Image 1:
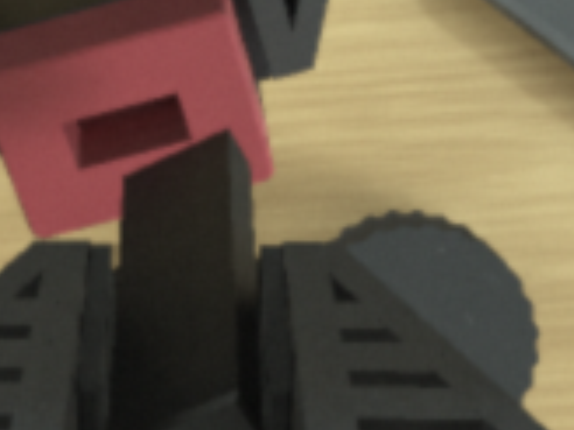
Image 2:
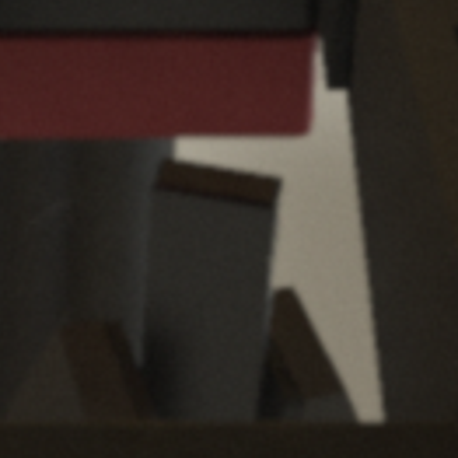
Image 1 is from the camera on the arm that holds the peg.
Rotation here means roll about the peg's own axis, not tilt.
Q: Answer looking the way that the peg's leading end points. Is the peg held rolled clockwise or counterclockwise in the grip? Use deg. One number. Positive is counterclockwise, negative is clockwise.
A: +29

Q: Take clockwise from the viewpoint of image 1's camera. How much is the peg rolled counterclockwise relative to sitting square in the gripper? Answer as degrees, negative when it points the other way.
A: +29

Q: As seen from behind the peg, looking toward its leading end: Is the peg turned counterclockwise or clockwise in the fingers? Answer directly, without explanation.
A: Counterclockwise

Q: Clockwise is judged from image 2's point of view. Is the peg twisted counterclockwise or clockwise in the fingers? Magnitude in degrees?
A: Clockwise, 29°
